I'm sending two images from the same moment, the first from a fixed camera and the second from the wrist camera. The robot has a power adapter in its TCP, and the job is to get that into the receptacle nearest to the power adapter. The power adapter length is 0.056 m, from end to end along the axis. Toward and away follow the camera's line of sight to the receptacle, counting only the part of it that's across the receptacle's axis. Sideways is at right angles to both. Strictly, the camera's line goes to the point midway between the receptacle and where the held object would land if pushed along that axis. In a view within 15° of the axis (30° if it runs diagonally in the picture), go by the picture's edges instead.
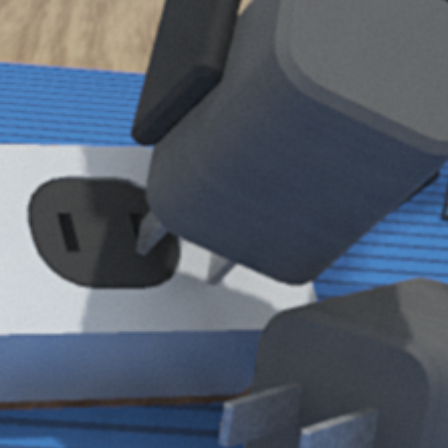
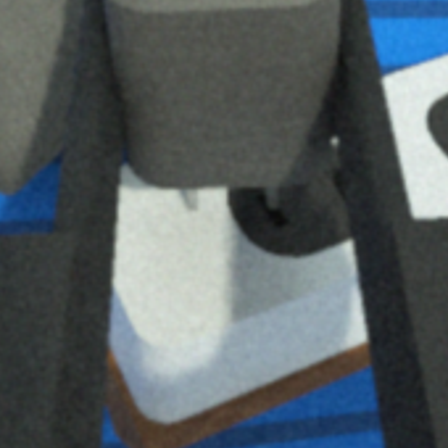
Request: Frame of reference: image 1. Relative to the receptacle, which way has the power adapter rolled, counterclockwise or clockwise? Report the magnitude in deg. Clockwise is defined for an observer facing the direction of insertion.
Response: Clockwise, 24°

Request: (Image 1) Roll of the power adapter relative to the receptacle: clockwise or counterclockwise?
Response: Clockwise

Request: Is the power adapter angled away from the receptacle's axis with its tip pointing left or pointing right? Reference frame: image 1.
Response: Left

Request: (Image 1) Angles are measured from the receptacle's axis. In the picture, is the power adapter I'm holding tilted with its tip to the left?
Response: Yes

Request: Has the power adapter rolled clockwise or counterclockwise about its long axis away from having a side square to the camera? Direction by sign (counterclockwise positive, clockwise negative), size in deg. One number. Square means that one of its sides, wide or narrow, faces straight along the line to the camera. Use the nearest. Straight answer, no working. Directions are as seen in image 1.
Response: 26

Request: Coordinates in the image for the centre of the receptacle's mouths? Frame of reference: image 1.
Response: x=105, y=232

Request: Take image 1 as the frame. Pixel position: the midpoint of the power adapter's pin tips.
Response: x=176, y=255

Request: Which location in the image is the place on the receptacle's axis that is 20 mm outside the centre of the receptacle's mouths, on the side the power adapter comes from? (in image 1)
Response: x=158, y=158

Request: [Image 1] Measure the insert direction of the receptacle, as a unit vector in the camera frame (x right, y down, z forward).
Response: [-0.29, 0.40, 0.87]

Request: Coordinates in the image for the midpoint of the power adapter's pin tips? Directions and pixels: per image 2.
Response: x=232, y=195

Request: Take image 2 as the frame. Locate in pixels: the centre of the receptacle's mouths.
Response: x=307, y=196

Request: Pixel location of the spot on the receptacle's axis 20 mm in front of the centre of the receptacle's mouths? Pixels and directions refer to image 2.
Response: x=318, y=114

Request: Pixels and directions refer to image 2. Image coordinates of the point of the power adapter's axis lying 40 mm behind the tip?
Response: x=223, y=16

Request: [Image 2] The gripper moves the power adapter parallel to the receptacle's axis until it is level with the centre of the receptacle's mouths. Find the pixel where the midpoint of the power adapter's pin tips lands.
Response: x=232, y=197

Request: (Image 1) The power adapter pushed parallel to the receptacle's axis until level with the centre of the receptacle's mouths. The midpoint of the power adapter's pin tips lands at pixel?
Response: x=175, y=257
